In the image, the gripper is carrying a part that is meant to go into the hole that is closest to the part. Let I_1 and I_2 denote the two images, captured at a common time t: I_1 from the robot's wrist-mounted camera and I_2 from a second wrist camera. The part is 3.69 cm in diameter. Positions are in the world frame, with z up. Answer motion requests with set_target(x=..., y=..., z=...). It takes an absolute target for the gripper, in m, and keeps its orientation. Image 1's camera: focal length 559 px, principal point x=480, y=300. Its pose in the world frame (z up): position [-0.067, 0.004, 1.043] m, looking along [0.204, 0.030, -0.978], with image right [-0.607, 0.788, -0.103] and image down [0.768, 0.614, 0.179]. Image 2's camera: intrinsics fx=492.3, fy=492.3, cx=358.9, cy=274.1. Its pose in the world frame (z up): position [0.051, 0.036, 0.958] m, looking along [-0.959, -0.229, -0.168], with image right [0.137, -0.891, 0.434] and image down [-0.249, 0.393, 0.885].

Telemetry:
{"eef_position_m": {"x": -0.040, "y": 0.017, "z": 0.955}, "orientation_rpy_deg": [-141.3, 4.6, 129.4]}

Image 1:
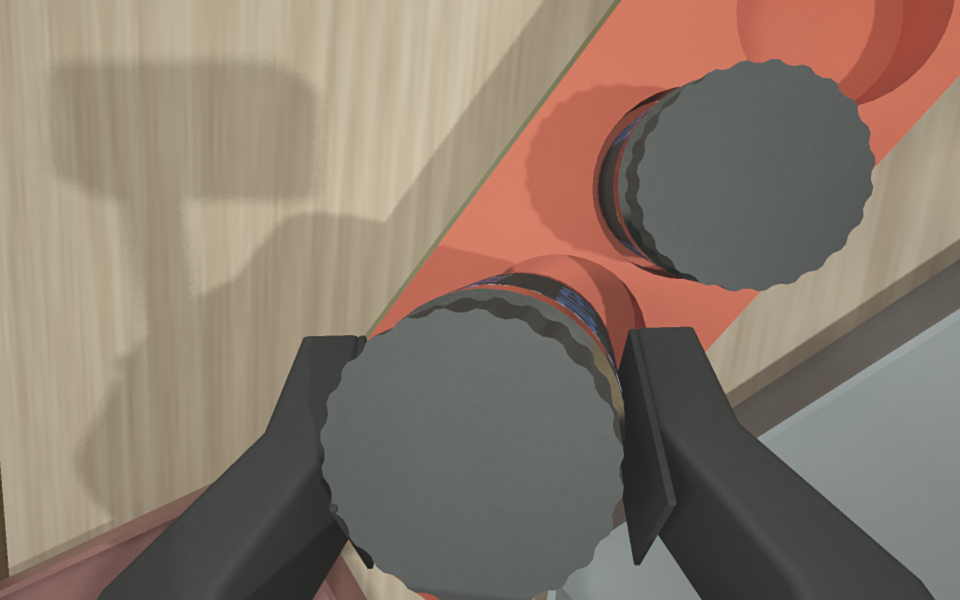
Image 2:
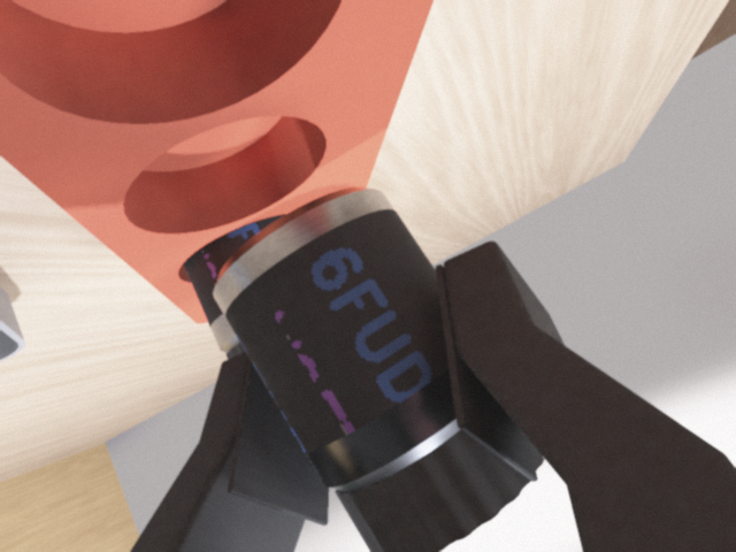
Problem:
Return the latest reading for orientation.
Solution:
[-141.3, 4.6, 129.4]
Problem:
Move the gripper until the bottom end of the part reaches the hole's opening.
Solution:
set_target(x=-0.044, y=0.023, z=0.938)
